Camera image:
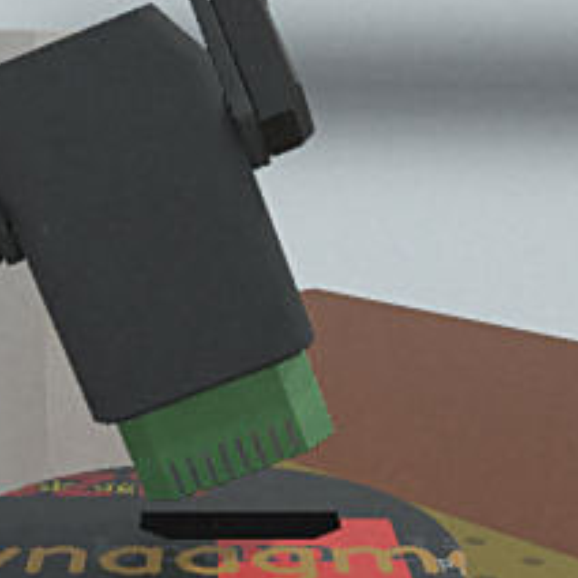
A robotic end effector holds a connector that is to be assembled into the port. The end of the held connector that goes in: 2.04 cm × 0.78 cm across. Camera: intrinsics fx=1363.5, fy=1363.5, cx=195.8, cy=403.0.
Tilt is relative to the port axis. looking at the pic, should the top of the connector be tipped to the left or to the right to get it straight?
right
